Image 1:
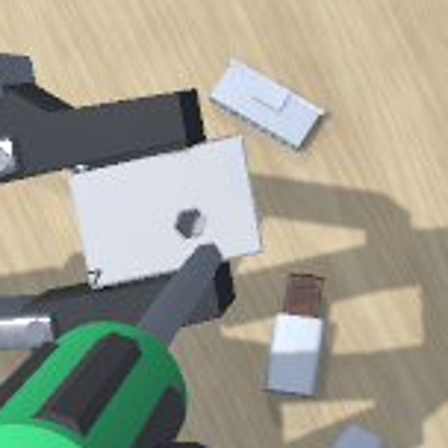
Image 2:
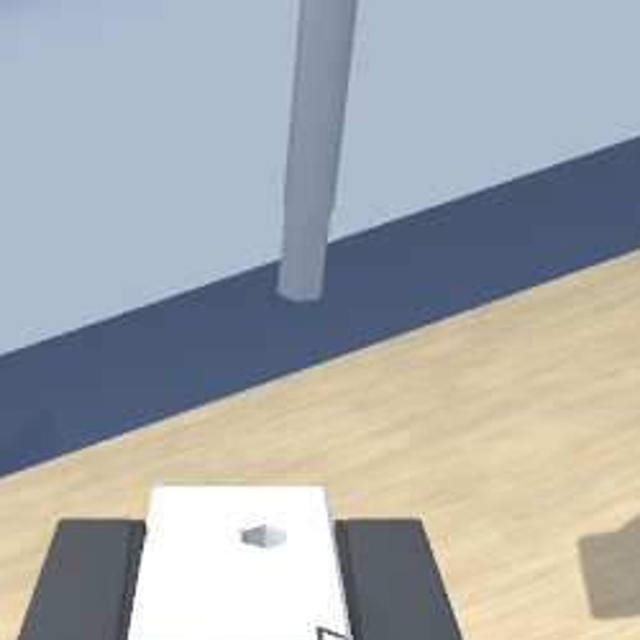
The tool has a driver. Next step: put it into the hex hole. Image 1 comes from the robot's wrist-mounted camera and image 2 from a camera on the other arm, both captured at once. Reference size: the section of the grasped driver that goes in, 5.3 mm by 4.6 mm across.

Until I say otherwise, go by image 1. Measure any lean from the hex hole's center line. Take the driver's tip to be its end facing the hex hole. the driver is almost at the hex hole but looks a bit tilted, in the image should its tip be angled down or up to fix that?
its tip should be angled down.

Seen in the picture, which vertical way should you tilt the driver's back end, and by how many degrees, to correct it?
Up, 5.6°

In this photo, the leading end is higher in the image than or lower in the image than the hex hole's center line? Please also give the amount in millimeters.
3 mm lower

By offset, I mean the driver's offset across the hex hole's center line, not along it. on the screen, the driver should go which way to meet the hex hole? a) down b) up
b

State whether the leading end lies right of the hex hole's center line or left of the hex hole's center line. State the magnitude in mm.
3 mm right

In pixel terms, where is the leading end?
[208, 256]

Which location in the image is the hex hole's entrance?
[191, 224]

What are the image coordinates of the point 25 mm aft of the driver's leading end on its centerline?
[185, 289]

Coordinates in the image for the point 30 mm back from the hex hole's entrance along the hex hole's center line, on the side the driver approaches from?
[193, 239]

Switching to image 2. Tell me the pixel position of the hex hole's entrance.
[265, 533]

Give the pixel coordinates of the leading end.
[299, 292]

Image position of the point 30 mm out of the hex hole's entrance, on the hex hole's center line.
[268, 287]

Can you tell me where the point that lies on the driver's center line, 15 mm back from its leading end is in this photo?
[313, 158]

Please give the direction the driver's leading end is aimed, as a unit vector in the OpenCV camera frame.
[-0.06, 0.83, 0.56]

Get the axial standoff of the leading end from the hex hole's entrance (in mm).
29

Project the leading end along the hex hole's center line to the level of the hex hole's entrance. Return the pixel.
[294, 526]

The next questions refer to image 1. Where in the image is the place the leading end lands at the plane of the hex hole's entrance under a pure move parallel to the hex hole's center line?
[204, 240]

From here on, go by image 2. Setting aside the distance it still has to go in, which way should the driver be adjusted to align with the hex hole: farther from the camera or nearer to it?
Nearer

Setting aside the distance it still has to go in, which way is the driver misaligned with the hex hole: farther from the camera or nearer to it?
Farther
